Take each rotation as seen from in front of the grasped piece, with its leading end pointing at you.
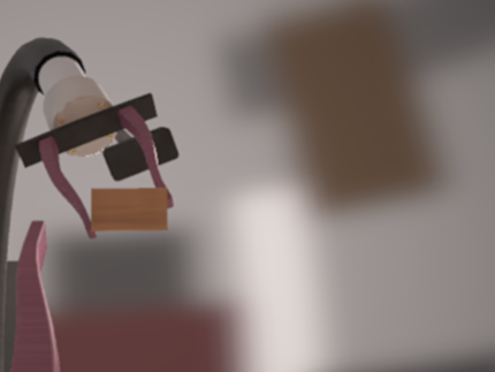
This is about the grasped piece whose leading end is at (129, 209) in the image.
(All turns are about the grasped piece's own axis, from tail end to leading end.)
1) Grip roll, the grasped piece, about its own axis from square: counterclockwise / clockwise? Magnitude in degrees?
clockwise, 21°
